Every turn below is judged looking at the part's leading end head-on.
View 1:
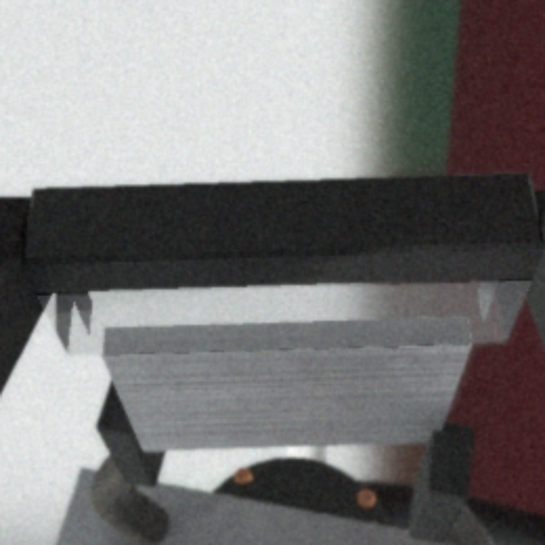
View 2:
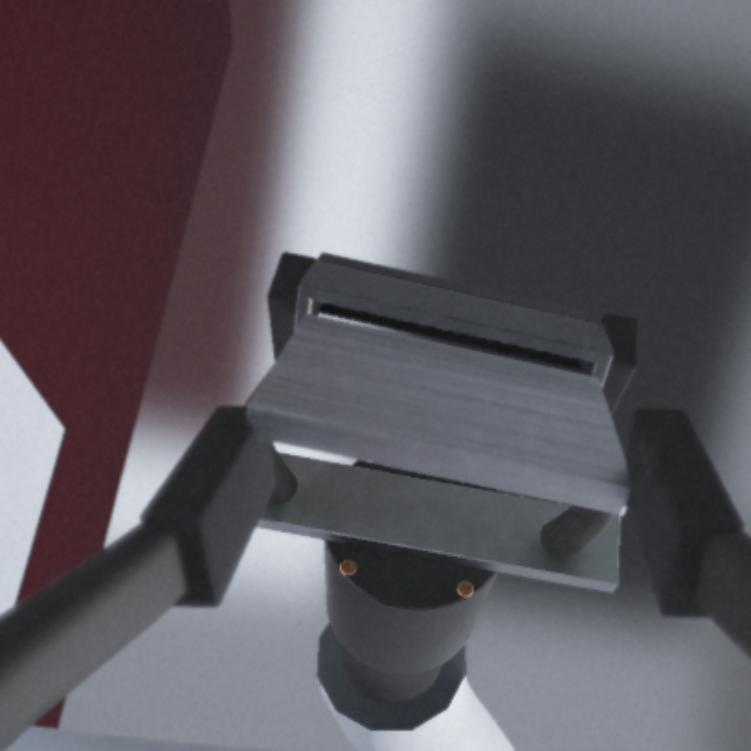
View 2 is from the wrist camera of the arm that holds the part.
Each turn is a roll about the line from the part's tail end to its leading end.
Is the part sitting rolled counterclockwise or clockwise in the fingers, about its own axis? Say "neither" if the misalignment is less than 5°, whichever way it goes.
counterclockwise
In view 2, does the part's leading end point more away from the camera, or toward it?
away
